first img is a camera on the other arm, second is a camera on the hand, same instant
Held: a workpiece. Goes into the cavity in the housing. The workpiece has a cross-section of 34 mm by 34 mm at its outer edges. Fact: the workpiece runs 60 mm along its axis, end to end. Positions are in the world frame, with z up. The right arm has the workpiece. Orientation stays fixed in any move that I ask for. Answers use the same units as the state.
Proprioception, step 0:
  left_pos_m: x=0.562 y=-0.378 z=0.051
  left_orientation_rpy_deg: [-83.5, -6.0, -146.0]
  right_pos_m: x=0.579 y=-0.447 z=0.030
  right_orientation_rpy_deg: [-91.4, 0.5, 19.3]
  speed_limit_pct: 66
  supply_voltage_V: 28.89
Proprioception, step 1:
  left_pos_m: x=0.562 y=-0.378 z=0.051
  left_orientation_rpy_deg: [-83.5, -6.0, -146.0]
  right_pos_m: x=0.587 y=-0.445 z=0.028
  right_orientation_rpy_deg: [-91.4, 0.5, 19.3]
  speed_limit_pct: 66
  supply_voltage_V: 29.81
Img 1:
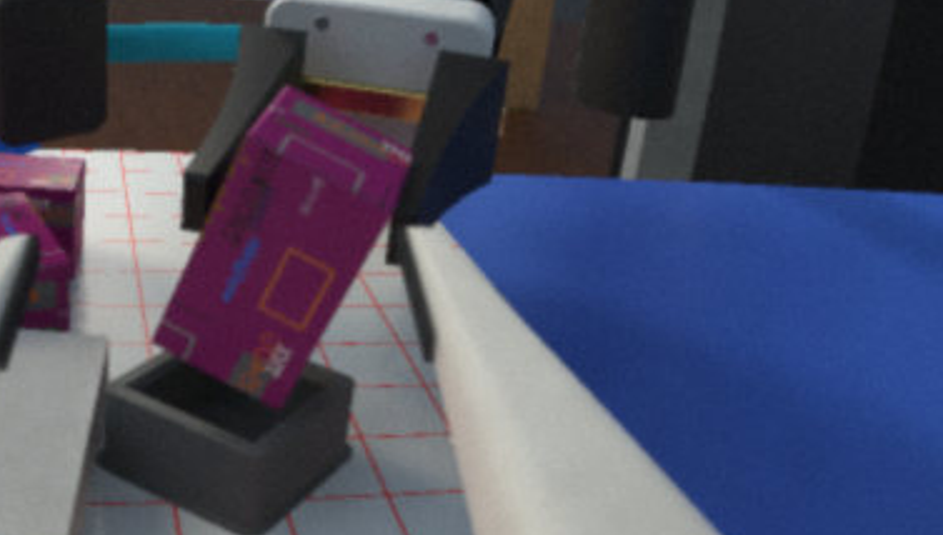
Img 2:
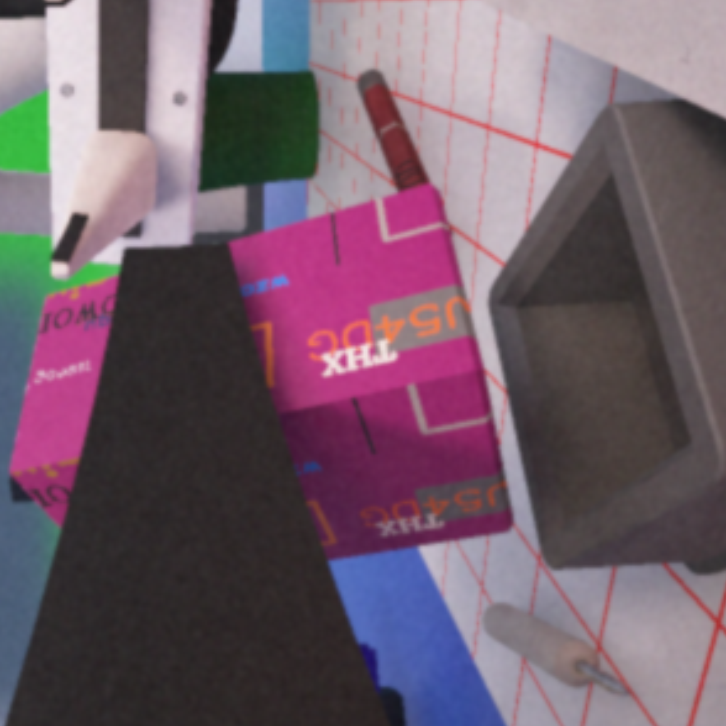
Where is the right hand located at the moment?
x=0.587 y=-0.445 z=0.028
